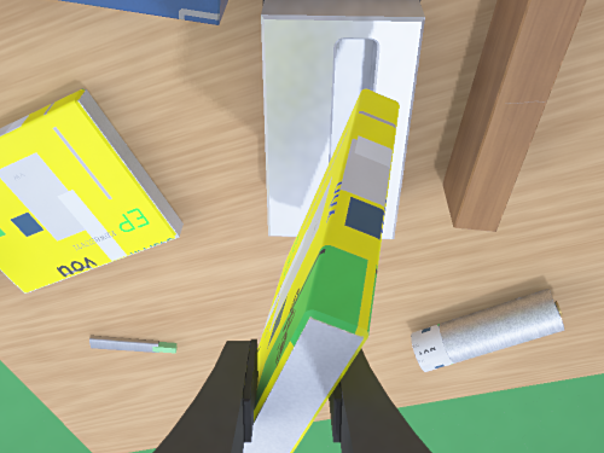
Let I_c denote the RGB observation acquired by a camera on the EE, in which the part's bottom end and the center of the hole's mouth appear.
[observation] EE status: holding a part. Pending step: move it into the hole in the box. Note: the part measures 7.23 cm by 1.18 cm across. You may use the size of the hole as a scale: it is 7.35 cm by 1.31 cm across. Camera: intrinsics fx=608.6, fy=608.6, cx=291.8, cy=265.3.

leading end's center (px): [336, 192]
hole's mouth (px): [350, 144]
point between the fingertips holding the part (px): [292, 357]
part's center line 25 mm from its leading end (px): [323, 240]
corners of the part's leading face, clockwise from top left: [365, 87], [398, 101], [313, 273], [287, 263]
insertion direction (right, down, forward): [0.05, -0.66, 0.75]
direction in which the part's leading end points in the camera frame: [0.19, -0.64, 0.74]
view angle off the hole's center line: 30°
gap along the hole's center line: 2.94 cm
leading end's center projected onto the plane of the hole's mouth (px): [335, 144]

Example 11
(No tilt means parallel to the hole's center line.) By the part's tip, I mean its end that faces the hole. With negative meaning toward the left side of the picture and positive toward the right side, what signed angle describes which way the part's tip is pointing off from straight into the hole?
+8°

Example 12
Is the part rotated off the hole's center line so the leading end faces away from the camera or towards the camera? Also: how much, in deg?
1° away

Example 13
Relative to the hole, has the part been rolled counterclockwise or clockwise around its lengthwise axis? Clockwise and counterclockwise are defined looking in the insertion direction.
clockwise

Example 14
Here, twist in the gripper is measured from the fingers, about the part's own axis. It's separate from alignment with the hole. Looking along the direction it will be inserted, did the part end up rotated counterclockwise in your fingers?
No

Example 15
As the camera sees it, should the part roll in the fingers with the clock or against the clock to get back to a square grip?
against the clock
